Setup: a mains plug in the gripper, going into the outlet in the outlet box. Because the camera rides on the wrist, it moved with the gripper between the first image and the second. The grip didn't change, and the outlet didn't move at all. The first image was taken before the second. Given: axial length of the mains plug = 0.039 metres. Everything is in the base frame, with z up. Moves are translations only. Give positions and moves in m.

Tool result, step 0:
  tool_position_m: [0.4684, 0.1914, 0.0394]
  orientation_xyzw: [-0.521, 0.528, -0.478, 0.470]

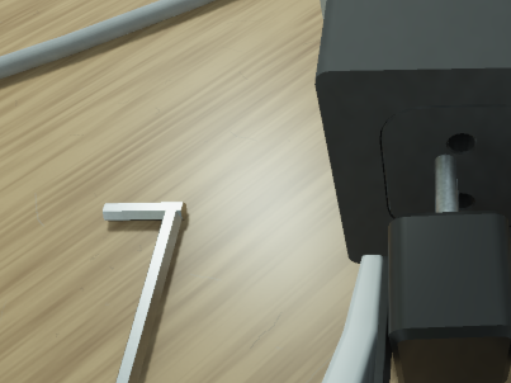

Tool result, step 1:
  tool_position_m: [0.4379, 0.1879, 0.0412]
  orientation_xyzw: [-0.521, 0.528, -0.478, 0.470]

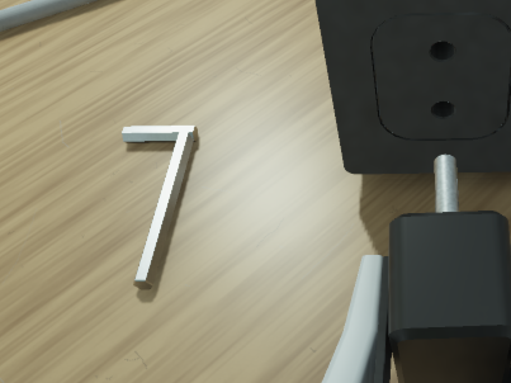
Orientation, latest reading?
[-0.521, 0.528, -0.478, 0.470]
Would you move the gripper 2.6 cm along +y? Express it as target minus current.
[0.0000, 0.0260, 0.0000]
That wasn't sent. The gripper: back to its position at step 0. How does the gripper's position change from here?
[0.0305, 0.0035, -0.0018]
